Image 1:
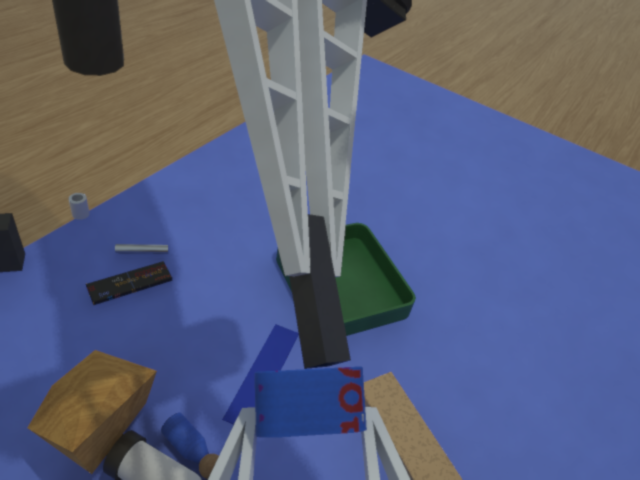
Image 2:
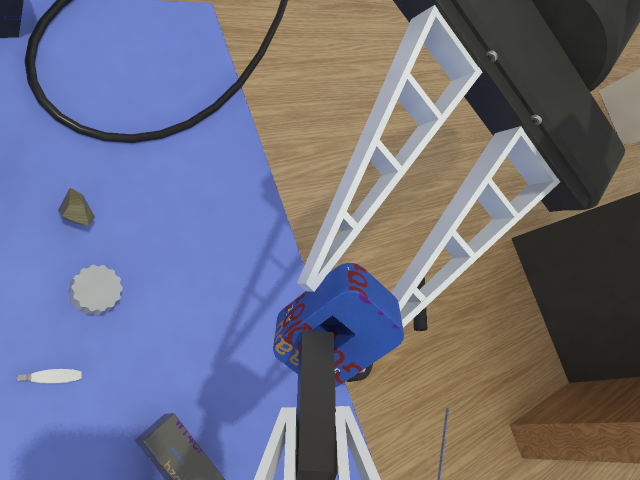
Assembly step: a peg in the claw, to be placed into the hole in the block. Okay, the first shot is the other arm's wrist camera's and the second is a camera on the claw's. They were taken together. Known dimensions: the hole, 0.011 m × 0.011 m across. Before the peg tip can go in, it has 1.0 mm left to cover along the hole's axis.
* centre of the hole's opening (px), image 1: (321, 368)
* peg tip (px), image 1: (327, 364)
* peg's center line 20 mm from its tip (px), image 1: (316, 299)
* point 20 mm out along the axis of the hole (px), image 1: (318, 299)
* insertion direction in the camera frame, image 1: [0.05, 0.97, -0.23]
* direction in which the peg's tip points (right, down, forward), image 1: [0.17, 0.94, -0.31]
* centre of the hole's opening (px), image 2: (331, 334)
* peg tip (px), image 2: (316, 341)
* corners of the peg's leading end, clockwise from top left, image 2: (302, 329), (333, 332), (329, 352), (298, 349)
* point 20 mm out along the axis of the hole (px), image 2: (332, 380)
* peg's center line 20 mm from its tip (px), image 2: (315, 393)
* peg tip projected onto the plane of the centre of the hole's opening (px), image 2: (316, 339)
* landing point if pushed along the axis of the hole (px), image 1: (327, 368)
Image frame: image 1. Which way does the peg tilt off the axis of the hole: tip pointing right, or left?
right
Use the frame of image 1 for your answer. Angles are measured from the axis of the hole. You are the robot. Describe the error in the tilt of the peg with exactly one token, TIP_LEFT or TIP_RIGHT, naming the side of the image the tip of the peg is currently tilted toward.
TIP_RIGHT
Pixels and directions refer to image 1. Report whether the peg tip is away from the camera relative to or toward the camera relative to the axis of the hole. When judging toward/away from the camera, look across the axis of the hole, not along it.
away
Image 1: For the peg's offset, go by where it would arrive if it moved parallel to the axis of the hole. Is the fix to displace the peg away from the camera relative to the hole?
No
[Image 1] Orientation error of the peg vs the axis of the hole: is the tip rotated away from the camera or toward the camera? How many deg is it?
toward, 4.6°
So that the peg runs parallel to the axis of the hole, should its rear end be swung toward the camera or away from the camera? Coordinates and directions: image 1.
toward
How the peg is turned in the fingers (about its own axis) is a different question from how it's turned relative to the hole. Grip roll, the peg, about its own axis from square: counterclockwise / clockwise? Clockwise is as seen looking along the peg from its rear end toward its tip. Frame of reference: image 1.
clockwise
